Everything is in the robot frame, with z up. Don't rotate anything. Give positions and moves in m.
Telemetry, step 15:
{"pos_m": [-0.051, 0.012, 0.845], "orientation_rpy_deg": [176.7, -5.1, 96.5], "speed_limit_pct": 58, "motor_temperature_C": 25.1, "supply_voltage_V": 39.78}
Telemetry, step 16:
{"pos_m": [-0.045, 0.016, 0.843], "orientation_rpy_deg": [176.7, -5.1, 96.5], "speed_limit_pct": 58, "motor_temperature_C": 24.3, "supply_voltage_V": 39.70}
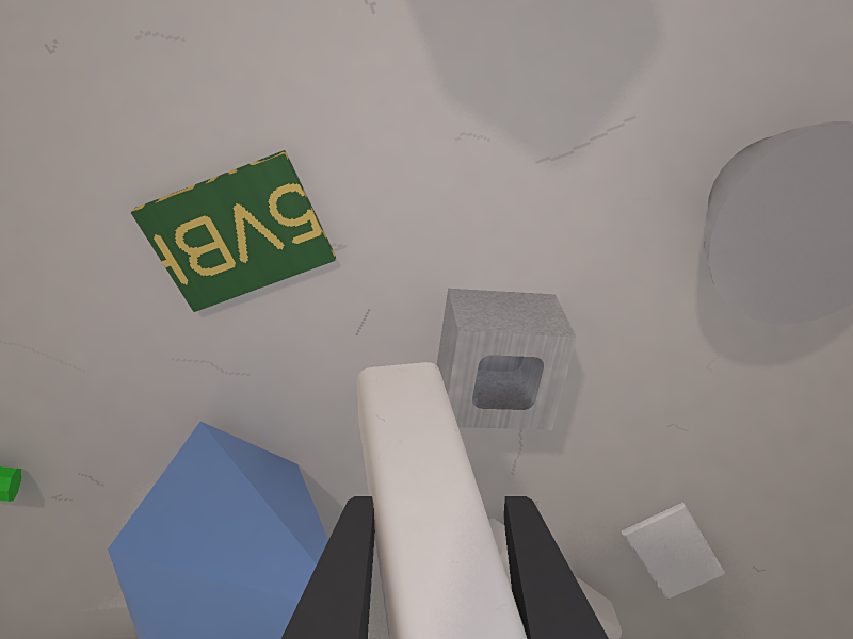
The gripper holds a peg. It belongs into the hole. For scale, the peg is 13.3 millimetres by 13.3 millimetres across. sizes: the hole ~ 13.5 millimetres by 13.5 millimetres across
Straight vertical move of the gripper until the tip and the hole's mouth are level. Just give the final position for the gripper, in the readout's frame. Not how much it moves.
[-0.045, 0.016, 0.819]
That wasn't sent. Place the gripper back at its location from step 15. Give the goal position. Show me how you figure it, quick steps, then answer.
Now at [-0.045, 0.016, 0.843]
Move by [-0.006, -0.004, 0.002]
x: -0.045 - 0.006 = -0.051
y: 0.016 - 0.004 = 0.012
z: 0.843 + 0.002 = 0.845
Answer: [-0.051, 0.012, 0.845]
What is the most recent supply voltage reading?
39.70 V
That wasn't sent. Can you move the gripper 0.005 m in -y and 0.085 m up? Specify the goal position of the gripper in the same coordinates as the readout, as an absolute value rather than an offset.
[-0.045, 0.011, 0.928]
